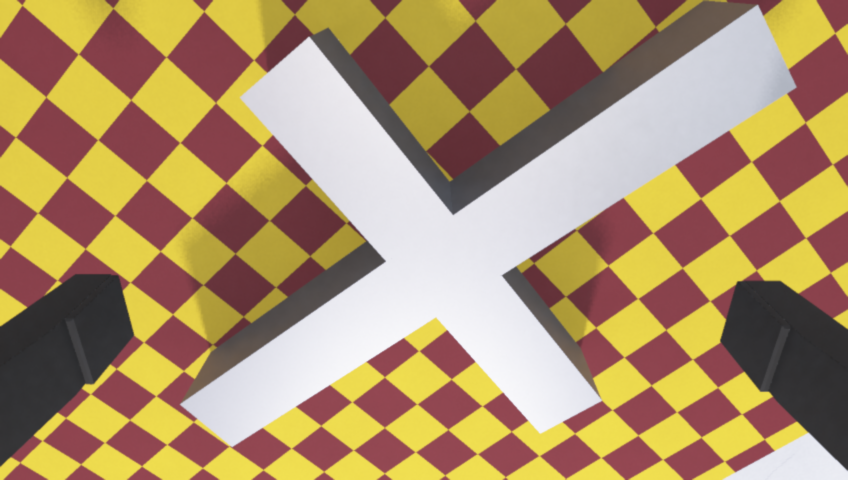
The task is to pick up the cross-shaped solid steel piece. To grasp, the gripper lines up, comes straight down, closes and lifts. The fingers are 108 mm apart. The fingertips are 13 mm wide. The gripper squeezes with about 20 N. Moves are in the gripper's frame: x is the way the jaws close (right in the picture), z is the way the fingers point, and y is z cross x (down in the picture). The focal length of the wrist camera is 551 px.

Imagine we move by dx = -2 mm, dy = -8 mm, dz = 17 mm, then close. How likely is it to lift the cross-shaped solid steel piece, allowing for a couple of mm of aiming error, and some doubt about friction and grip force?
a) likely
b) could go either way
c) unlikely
a

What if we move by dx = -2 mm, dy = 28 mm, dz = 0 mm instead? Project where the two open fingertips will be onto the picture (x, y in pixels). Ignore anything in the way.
(149, 423) and (684, 428)

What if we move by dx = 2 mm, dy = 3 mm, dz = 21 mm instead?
(189, 266) and (687, 271)

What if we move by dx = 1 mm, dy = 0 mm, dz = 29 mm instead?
(192, 237) and (667, 241)

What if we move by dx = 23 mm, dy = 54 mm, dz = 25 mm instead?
(307, 430) and (720, 435)
